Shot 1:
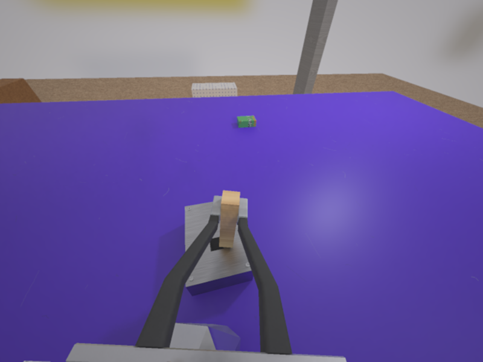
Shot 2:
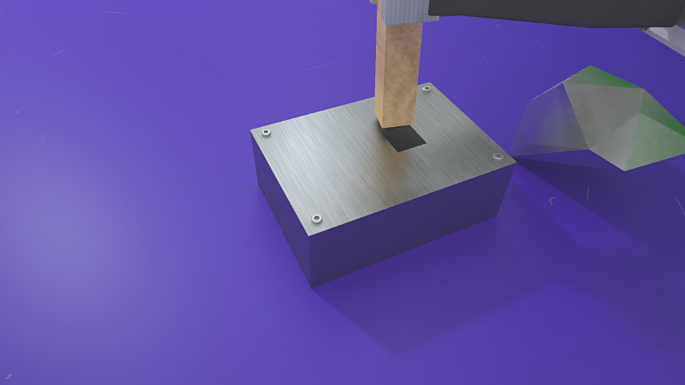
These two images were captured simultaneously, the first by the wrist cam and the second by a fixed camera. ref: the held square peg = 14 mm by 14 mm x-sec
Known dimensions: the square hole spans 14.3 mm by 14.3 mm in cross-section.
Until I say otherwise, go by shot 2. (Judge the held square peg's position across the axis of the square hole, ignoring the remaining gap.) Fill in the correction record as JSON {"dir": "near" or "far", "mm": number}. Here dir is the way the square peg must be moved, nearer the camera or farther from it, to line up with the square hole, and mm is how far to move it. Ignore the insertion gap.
{"dir": "near", "mm": 9.3}

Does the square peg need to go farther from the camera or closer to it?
Closer to the camera, by 9.3 mm.

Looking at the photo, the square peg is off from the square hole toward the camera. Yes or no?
No

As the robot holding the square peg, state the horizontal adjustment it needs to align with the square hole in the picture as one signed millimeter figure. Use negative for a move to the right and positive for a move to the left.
-5.4 mm

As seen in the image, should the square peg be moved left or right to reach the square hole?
Right

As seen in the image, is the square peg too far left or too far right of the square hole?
Too far left

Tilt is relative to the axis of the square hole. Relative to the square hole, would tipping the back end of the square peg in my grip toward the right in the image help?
Yes

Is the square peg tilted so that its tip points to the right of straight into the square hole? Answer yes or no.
yes

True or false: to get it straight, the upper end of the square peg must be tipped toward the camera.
True

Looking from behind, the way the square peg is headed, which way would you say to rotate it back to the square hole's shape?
Counterclockwise.

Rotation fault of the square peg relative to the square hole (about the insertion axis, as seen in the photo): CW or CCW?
CW

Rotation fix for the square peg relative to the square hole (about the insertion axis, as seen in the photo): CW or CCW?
CCW
